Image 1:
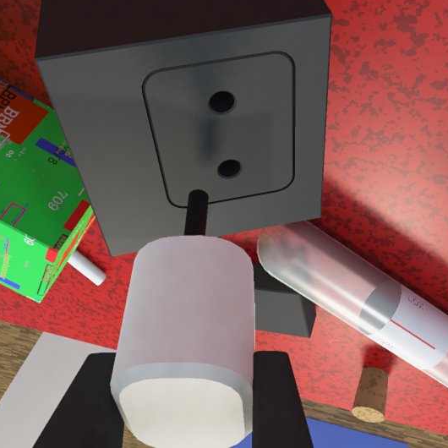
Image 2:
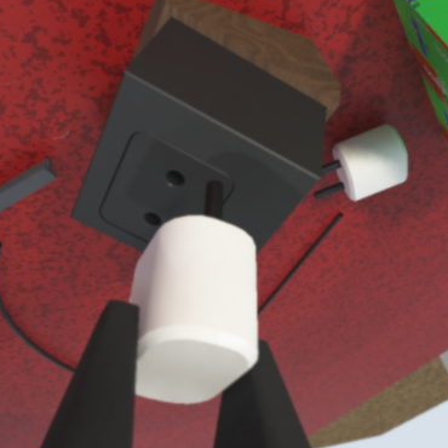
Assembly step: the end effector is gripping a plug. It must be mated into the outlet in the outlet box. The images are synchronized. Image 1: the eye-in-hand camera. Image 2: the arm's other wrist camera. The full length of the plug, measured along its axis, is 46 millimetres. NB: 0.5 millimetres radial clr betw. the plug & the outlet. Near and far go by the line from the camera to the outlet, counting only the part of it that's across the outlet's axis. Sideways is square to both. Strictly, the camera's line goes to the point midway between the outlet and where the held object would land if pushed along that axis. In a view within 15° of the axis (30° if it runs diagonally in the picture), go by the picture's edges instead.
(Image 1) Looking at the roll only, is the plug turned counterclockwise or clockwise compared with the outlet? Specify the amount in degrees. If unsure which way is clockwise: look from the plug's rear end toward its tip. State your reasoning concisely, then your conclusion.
Across its tip, its midline runs from (193, 225) to (211, 225)
Matched to the outlet, that would run from (193, 225) to (211, 224)
So it's rolled about 2° clockwise
So: Clockwise, 2 deg
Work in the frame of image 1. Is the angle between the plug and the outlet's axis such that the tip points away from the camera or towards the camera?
Away
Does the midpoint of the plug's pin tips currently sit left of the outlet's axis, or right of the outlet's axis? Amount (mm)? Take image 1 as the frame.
Left, 9.6 mm
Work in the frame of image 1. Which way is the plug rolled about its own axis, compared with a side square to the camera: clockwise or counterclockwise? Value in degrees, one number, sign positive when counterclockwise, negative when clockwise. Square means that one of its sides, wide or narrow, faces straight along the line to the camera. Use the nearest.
+9
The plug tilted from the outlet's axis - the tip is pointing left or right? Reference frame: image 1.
Right
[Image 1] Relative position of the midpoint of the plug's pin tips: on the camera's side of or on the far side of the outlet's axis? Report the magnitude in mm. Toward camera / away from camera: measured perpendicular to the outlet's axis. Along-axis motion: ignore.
Far side, 13.9 mm
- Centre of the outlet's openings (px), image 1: (226, 138)
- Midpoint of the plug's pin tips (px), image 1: (202, 225)
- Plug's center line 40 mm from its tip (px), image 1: (187, 388)
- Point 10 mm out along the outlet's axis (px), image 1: (234, 167)
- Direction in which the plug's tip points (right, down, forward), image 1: [0.00, -0.72, 0.69]
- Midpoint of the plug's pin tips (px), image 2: (199, 207)
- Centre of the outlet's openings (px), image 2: (162, 200)
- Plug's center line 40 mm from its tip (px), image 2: (186, 348)
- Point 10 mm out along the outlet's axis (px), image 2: (152, 222)
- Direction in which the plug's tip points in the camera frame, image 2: [0.00, -0.72, 0.69]
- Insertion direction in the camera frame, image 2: [0.17, -0.63, 0.76]
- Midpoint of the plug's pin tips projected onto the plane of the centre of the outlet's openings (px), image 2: (208, 181)
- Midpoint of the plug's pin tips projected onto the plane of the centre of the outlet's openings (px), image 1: (196, 190)
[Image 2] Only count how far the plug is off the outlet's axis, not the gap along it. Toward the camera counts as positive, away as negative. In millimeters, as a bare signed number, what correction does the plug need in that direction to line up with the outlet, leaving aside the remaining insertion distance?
-13.6
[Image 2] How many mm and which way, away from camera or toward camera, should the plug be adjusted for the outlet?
13.6 mm away from the camera.
